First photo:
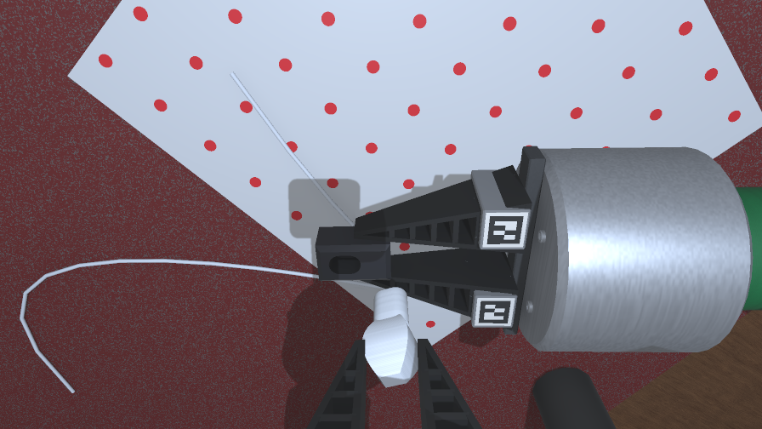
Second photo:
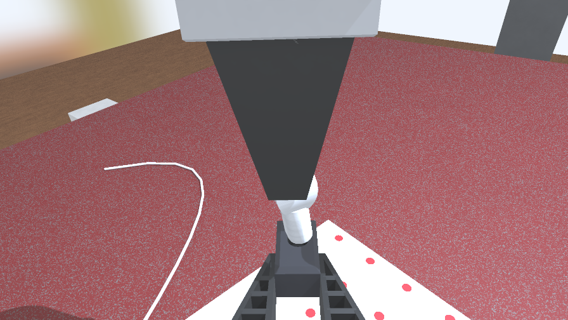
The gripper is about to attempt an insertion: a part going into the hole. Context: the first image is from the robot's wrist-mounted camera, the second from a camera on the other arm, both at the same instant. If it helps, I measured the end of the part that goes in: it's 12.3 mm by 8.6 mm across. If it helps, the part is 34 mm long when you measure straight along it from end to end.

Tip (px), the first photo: [390, 296]
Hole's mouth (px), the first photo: [344, 265]
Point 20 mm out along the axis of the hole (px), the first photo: [340, 298]
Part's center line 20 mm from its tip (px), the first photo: [391, 341]
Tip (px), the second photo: [298, 231]
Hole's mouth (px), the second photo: [297, 235]
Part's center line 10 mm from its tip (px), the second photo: [294, 210]
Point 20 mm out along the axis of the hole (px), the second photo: [297, 198]
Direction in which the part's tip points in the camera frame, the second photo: [0.16, 0.83, 0.53]
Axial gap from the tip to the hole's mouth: 19.6 mm
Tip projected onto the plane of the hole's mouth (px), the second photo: [298, 269]
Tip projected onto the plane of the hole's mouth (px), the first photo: [389, 263]
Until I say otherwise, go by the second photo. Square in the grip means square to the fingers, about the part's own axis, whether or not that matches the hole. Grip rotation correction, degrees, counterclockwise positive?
-19°
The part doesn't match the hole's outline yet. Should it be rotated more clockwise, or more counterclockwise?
It should be rotated more clockwise.
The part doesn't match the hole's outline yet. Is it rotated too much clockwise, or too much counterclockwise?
It's rotated too much counterclockwise.
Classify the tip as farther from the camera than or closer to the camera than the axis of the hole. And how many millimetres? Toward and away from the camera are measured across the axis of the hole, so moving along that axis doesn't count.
18.1 mm closer
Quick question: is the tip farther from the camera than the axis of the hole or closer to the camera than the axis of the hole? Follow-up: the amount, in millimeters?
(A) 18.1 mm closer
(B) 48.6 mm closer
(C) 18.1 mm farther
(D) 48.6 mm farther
A
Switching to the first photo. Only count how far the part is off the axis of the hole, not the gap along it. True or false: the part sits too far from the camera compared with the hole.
False
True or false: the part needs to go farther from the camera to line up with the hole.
True
